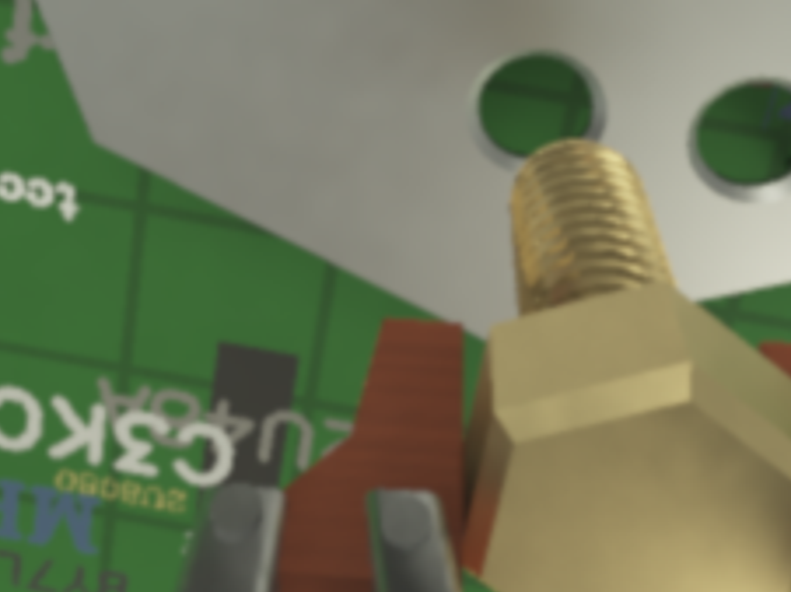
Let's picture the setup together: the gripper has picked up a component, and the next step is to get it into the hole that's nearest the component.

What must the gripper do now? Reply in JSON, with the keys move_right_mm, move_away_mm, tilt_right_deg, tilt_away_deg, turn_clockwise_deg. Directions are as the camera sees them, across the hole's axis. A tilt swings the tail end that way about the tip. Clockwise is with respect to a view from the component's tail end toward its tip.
{"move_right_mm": -3.6, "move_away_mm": -0.4, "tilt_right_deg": 1, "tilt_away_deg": 1, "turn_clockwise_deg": 0}
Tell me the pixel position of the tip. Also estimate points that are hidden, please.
(576, 197)
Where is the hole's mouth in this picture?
(536, 113)
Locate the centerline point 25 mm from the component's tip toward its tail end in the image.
(598, 309)
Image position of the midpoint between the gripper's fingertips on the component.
(606, 365)
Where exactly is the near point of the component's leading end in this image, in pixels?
(565, 142)
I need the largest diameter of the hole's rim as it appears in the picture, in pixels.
118 px
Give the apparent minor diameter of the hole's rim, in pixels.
106 px
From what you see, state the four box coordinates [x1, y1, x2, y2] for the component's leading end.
[514, 142, 638, 251]
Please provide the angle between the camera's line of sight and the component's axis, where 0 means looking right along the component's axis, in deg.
31.9°
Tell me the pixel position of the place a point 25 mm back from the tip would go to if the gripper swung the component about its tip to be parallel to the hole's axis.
(601, 310)
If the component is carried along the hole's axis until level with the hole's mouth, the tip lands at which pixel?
(557, 112)
